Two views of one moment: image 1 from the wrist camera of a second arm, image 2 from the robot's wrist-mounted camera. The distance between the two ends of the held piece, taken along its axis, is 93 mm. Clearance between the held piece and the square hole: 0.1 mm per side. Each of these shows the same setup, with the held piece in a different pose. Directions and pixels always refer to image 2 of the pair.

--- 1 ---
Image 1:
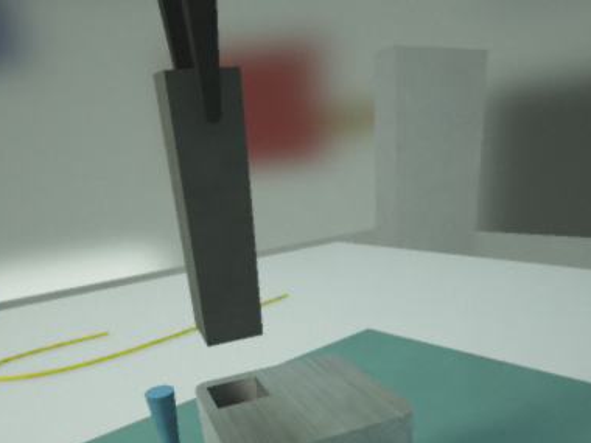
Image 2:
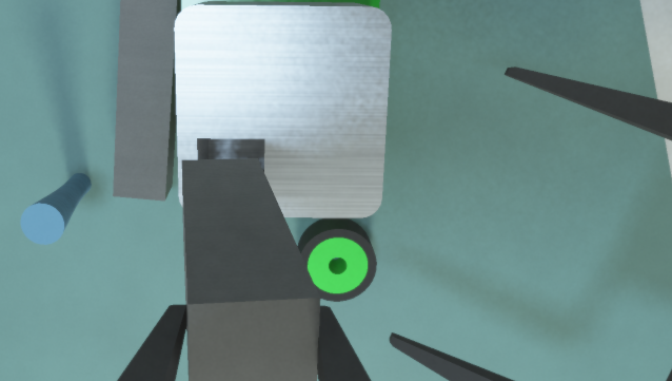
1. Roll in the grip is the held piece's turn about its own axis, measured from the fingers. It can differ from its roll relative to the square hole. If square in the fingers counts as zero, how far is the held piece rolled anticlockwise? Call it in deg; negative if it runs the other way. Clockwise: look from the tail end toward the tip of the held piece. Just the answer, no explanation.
0
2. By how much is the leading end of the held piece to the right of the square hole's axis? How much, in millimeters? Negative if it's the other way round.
-2
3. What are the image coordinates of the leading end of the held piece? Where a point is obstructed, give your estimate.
[220, 195]
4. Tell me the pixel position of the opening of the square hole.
[231, 171]
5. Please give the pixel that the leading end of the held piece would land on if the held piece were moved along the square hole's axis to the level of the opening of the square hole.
[225, 170]

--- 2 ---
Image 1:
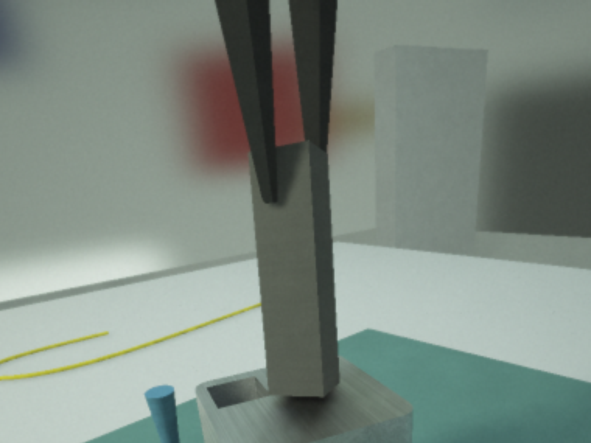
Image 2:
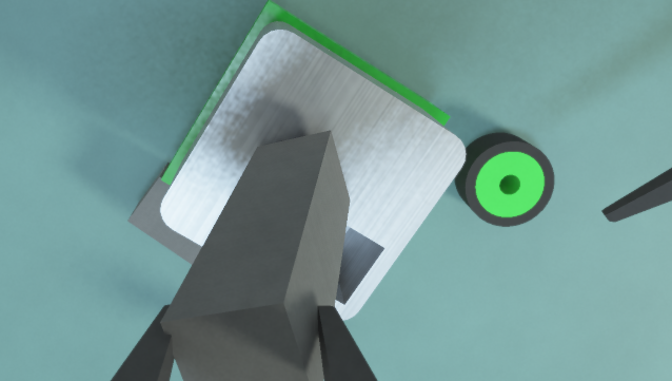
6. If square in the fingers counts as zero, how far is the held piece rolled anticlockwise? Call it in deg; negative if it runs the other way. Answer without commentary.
17
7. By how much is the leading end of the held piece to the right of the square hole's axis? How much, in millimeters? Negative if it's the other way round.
-4
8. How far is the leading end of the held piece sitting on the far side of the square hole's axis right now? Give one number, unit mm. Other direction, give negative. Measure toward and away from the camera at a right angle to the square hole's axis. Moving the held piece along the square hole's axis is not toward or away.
-32
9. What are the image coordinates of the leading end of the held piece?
[303, 173]
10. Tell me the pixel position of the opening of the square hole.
[334, 259]
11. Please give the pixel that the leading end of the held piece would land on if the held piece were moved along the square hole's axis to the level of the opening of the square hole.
[303, 170]

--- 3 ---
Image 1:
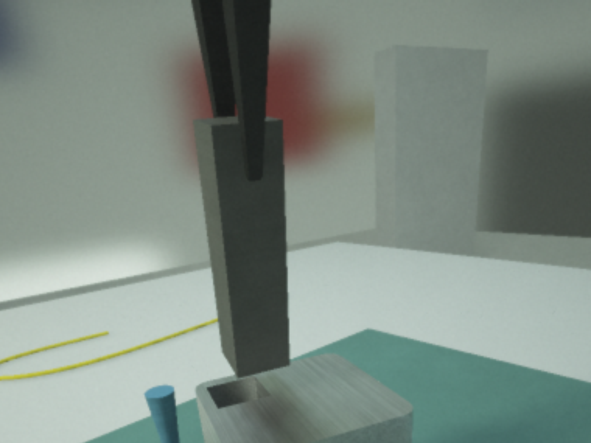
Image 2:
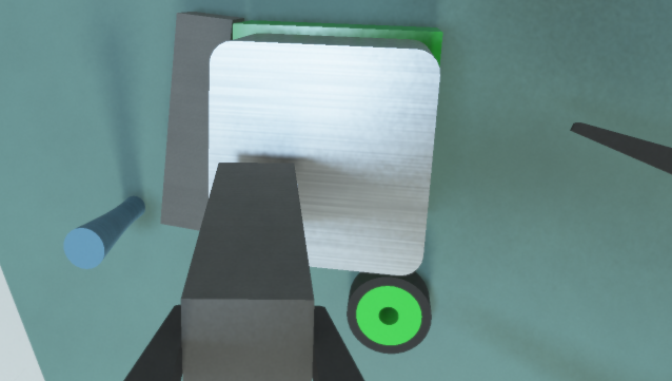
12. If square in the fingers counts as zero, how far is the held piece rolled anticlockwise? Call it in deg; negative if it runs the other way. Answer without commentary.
0
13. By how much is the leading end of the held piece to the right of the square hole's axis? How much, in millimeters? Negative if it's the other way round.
1
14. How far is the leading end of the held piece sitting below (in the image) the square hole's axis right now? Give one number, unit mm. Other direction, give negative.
-10
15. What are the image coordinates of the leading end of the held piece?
[256, 198]
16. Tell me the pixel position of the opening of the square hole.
[262, 214]
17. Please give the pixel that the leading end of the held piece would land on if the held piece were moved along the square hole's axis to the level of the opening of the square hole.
[264, 186]

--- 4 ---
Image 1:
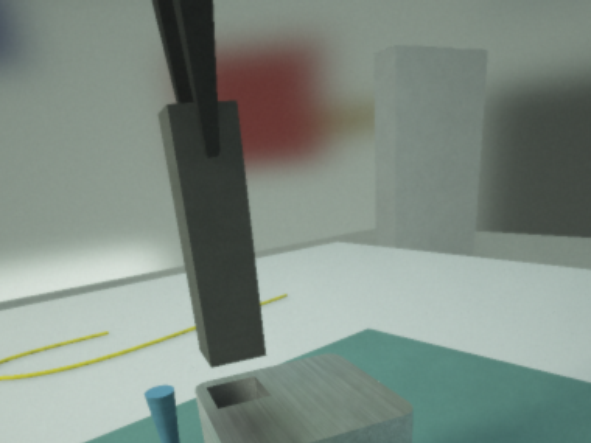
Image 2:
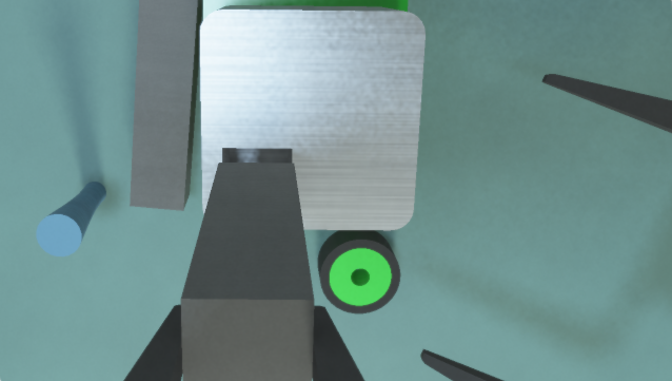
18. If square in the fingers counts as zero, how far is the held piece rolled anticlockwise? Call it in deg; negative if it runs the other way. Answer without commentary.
0
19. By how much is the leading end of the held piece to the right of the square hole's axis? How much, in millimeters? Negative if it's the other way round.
0
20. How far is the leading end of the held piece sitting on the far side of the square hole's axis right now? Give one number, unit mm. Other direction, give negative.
0
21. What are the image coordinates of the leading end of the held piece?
[256, 198]
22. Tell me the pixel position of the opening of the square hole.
[257, 182]
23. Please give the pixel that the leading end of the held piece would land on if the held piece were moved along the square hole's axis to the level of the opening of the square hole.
[257, 182]
